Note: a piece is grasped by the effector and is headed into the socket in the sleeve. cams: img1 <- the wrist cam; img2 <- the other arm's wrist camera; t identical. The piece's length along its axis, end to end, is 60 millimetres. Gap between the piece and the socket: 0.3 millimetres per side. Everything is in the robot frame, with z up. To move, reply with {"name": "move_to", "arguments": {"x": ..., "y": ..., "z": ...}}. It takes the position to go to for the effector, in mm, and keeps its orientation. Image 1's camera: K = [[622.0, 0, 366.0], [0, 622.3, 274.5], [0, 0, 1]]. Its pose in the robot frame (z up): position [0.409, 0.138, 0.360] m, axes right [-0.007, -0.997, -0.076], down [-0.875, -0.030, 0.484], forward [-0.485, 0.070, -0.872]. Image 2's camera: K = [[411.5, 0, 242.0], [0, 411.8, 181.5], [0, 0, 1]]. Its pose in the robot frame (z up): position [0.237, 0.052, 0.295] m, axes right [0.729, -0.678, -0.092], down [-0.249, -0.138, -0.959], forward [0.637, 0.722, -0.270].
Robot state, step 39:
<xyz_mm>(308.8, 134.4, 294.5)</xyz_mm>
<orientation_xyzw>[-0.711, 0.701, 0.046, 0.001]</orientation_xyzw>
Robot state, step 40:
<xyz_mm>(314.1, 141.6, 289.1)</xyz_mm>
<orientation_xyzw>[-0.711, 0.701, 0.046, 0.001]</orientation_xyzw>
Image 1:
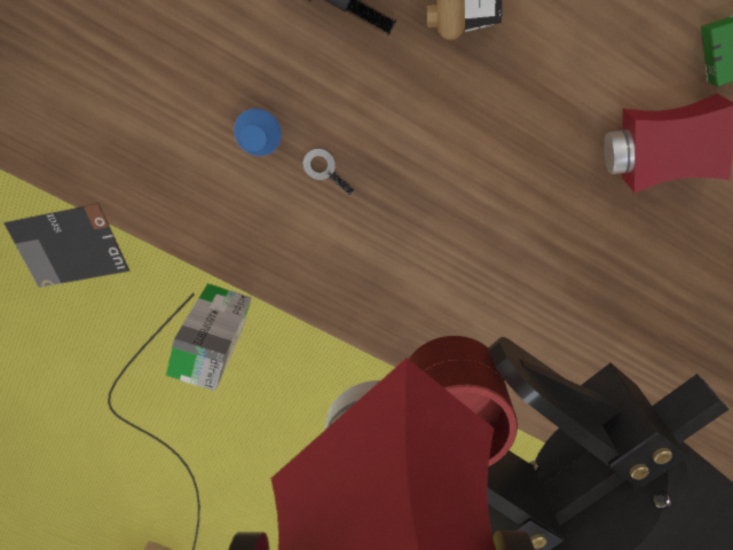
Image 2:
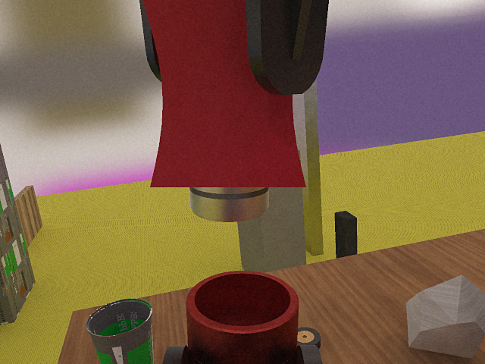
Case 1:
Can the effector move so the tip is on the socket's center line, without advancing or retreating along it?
{"name": "move_to", "arguments": {"x": 299.5, "y": 120.2, "z": 288.6}}
